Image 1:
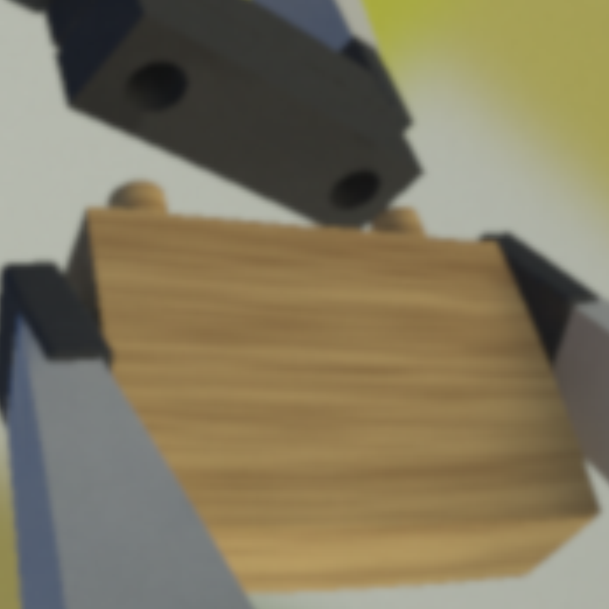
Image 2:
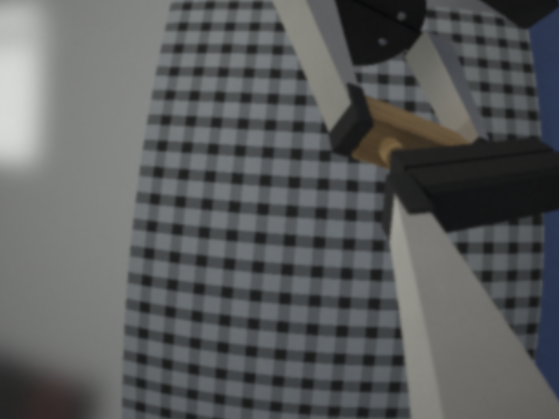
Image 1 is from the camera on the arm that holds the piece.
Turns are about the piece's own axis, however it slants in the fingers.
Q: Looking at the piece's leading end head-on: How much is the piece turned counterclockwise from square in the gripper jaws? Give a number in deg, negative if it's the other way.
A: 1

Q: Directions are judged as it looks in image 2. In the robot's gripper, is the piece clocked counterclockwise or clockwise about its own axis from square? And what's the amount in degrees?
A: counterclockwise, 1°
